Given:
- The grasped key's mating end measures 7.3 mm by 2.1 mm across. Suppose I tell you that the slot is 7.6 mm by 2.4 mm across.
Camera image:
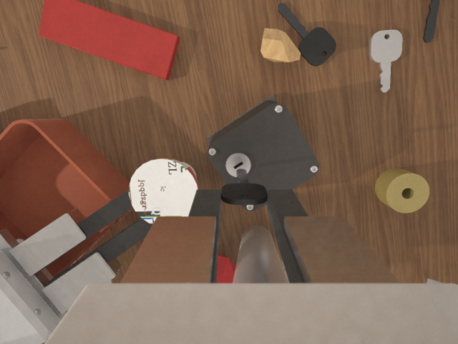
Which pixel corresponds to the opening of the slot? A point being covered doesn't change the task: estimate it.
[238, 165]

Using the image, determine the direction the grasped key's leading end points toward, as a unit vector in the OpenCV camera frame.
[0.00, -0.29, 0.96]

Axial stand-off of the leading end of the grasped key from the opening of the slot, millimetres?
Unclear at this size: probably 0 to 8 mm. A closer look would help.

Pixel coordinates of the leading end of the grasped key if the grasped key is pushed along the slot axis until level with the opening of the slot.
[240, 168]

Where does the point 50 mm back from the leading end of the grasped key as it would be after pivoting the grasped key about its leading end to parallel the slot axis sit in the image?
[244, 196]

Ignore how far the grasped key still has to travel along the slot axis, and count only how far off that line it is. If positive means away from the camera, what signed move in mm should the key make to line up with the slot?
-2 mm

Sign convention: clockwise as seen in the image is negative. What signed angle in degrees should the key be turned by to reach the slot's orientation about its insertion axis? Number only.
33

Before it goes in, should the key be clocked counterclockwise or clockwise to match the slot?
counterclockwise

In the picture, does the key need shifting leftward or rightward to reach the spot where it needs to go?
It needs shifting leftward.
